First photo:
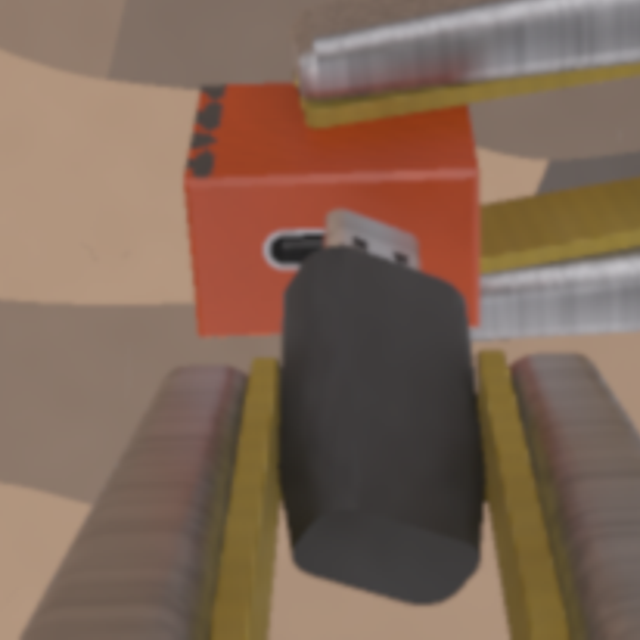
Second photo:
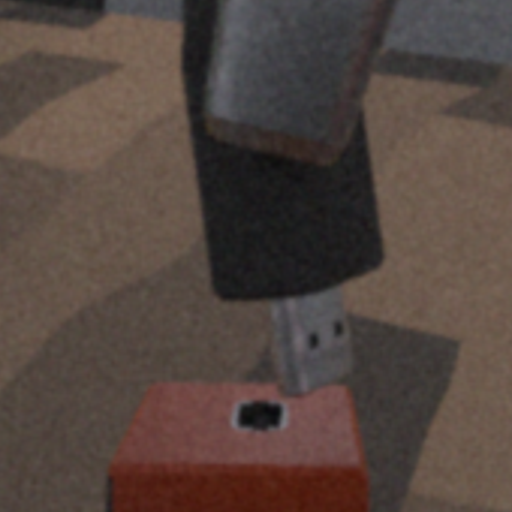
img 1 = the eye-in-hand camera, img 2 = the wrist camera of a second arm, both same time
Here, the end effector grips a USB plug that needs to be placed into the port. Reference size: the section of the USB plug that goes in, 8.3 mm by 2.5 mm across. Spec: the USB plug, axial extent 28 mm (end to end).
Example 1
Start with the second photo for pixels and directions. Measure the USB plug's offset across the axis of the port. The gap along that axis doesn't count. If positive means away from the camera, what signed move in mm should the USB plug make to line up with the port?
+4 mm
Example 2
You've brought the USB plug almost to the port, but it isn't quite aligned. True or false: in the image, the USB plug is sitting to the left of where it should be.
False
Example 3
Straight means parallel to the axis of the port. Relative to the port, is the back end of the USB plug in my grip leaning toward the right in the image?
No
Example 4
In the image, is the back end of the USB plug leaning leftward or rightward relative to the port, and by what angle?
Leftward, 9°
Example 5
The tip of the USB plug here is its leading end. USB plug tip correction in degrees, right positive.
-9
